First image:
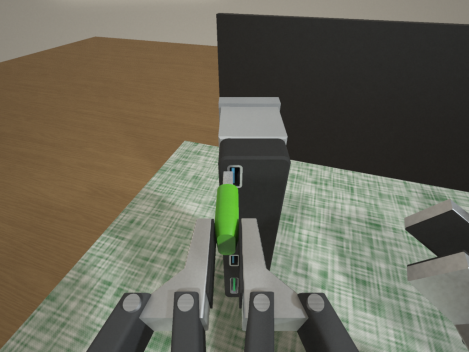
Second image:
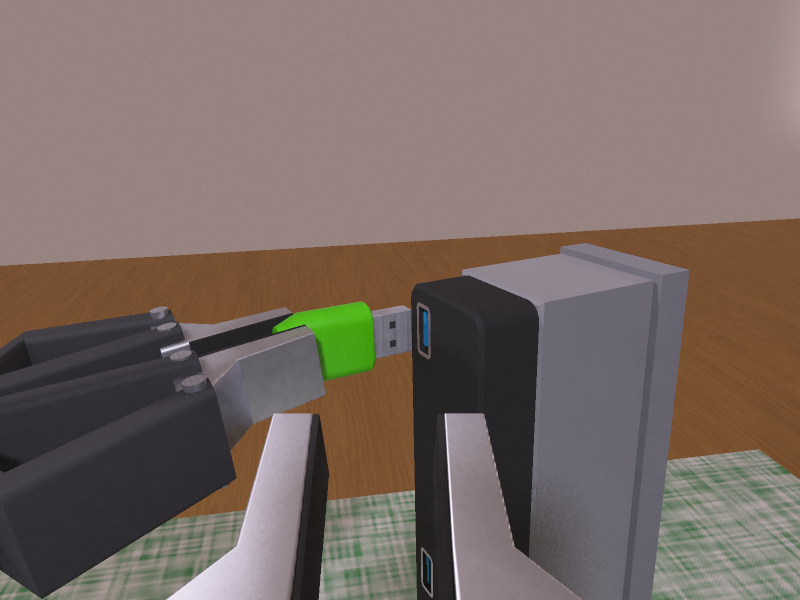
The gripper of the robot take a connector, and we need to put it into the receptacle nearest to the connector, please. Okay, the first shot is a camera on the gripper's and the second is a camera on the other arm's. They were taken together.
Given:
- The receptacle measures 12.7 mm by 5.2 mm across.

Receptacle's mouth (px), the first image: [234, 177]
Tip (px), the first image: [228, 180]
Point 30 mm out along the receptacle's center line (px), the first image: [234, 225]
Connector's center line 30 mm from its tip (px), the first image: [226, 231]
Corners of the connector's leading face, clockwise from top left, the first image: [223, 171], [232, 171], [233, 189], [224, 189]
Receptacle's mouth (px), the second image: [423, 330]
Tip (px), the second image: [407, 328]
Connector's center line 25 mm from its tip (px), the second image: [320, 345]
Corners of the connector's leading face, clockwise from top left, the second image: [403, 304], [411, 309], [412, 351], [404, 346]
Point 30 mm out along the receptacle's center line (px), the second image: [318, 352]
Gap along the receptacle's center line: 3.2 mm
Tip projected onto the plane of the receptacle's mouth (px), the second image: [418, 326]
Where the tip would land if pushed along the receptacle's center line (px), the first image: [228, 176]
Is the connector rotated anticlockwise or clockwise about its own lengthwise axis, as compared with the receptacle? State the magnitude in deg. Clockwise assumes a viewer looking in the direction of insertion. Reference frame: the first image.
0 deg
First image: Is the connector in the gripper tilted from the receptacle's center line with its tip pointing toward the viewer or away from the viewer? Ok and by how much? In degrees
0 deg
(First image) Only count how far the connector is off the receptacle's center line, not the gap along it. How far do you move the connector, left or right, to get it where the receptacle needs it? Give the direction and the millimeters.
3.2 mm right
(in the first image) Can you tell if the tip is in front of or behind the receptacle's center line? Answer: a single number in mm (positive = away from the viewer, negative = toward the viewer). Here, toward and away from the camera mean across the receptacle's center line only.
-0.4
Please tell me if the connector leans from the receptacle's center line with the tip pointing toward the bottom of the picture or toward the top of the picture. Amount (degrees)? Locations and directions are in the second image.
0 deg
